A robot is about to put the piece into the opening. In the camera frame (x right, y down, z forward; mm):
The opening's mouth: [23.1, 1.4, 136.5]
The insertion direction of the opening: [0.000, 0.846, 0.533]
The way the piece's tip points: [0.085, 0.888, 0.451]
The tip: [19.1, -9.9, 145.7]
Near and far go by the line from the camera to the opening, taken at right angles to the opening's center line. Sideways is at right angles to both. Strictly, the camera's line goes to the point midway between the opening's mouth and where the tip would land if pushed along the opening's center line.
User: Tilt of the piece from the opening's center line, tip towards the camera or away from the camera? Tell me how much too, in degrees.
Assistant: 4° towards
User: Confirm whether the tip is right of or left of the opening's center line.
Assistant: left
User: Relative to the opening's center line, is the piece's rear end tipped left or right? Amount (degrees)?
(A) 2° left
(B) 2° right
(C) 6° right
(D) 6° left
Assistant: D
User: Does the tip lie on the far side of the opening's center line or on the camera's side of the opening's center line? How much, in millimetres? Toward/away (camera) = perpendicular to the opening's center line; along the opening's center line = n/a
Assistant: 12.9 mm to the far side
